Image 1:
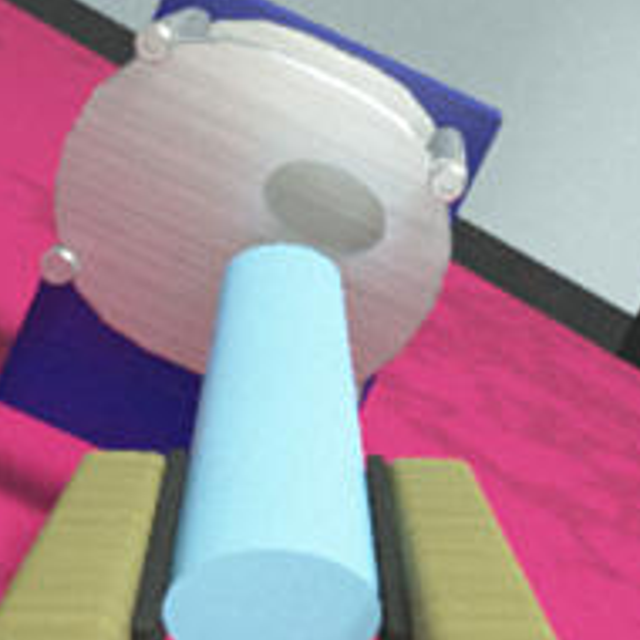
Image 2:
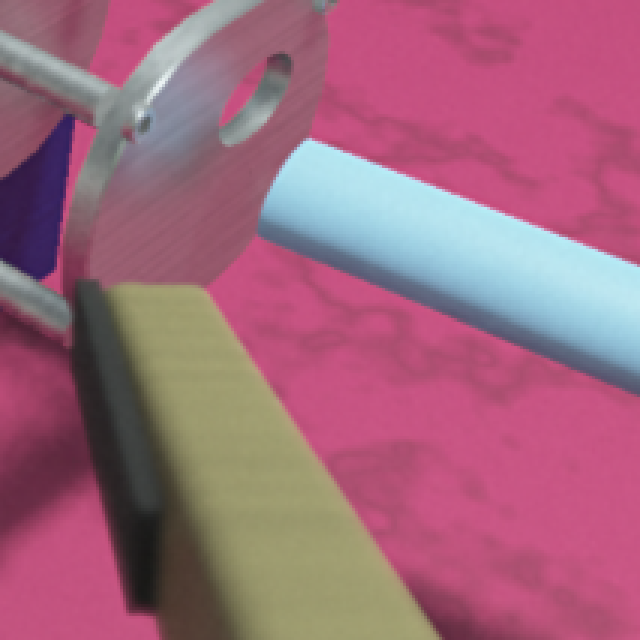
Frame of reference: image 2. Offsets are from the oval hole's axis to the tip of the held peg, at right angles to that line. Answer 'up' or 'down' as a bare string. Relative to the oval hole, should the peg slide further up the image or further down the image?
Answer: up

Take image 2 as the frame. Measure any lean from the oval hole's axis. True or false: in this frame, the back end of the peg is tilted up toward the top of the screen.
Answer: True

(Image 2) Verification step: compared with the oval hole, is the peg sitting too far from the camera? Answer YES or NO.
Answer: YES

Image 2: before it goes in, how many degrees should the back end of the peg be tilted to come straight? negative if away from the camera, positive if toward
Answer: +3°

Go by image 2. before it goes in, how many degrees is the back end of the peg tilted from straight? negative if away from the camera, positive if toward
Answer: -3°

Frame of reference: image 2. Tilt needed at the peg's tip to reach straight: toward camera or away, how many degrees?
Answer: Away, 3°
